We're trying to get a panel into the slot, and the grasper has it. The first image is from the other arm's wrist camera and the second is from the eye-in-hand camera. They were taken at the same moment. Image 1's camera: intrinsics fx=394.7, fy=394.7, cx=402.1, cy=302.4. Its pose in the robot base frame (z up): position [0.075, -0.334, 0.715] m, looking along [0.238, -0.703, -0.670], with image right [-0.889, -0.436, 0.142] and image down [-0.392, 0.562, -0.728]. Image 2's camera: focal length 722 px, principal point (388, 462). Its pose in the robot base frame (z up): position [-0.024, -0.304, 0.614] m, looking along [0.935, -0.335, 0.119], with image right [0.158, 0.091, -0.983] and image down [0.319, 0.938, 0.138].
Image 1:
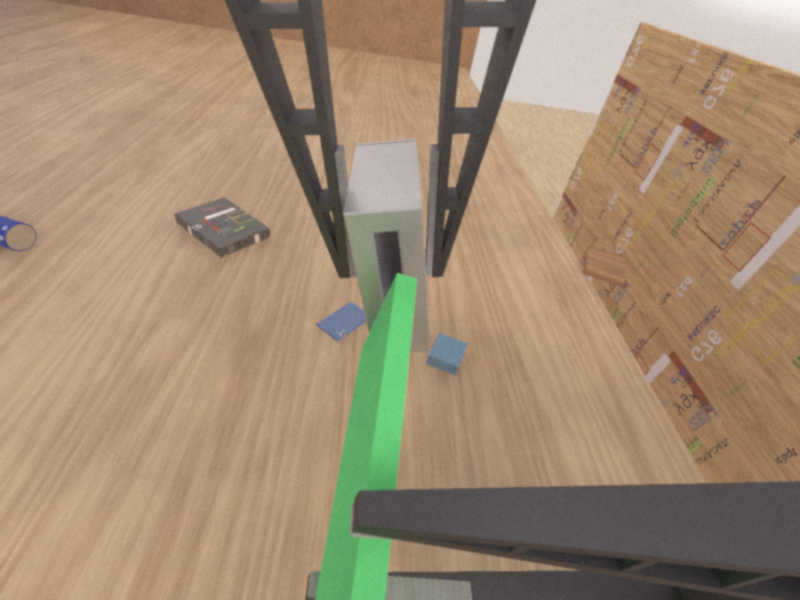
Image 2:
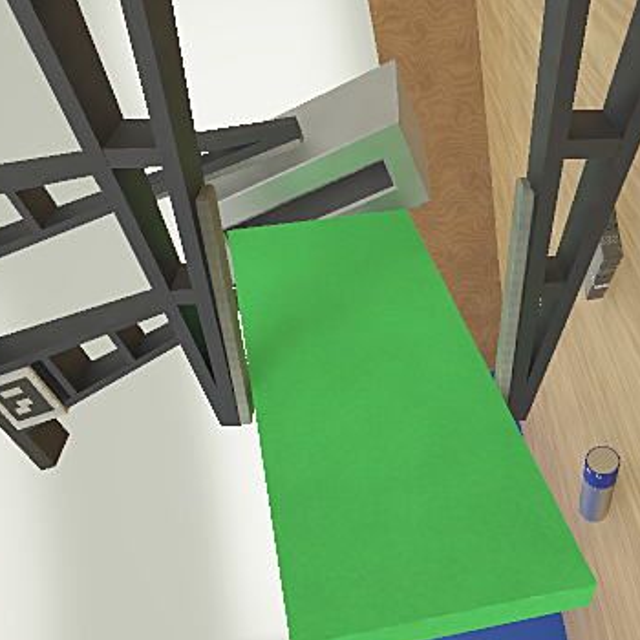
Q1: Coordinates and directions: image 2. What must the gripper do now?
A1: Tilt the panel's back end 13 deg to the left, pivoting on its leading end. Turn it 23 deg anticlockwise, as seen from its back end. Shift the panel 3.3 mm to the left and 0.6 mm nearer to the camera. Then push it straight in.

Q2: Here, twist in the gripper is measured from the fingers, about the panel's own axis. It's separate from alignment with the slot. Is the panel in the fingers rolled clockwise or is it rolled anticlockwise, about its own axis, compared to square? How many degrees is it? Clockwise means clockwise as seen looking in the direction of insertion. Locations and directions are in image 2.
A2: 0 deg
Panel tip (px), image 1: (385, 317)
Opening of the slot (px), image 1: (393, 293)
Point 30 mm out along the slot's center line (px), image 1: (393, 383)
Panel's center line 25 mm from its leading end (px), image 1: (372, 406)
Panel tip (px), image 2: (319, 229)
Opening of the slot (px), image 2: (306, 210)
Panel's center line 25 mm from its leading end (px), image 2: (340, 293)
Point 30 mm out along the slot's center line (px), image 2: (295, 279)
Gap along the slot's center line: 6.9 mm
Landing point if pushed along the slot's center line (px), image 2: (320, 215)
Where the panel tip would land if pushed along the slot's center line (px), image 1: (386, 300)
